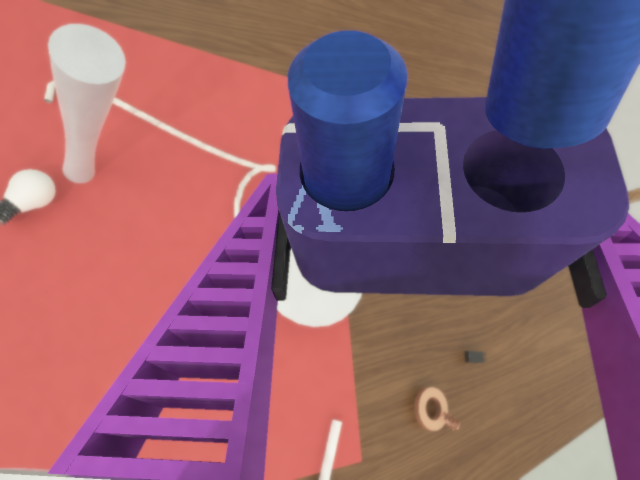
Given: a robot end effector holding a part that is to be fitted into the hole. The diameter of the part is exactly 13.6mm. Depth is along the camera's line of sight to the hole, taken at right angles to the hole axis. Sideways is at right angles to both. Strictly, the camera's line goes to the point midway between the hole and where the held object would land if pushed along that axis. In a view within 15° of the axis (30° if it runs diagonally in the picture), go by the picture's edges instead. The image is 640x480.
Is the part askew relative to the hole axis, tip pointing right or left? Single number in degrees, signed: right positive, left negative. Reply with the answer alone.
11.7
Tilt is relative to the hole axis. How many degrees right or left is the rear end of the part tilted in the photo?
11.7° left.
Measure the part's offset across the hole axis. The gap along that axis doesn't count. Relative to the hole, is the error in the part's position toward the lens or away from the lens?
Toward the lens
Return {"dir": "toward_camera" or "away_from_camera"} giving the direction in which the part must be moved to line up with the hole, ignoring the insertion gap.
{"dir": "away_from_camera"}
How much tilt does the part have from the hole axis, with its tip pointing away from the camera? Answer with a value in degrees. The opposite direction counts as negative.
-4.1
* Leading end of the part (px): (541, 120)
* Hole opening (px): (513, 168)
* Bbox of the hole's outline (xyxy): [463, 129, 565, 212]
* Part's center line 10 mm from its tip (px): (567, 43)
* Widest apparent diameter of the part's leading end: 86 px
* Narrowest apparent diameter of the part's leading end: 53 px
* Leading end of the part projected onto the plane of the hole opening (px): (505, 175)
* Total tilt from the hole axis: 12.4°
